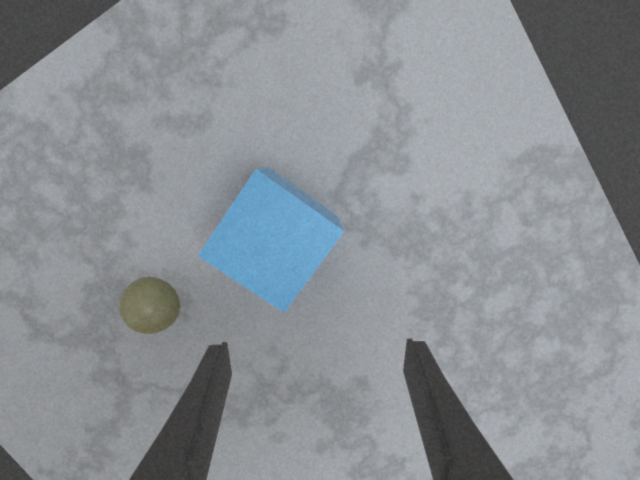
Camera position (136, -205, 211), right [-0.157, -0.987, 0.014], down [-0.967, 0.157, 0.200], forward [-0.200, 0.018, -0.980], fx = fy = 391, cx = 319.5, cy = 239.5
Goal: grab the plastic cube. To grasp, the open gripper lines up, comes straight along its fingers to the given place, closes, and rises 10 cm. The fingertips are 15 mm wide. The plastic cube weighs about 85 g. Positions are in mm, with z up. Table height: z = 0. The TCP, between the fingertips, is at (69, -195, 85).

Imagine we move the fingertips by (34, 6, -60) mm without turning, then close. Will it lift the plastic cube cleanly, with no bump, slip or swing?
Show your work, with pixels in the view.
Open fingertips: (230, 235) and (356, 233)
Their height above the table: 25 mm
Way in: a finger hits the plastic cube at (221, 270).
Answer: No
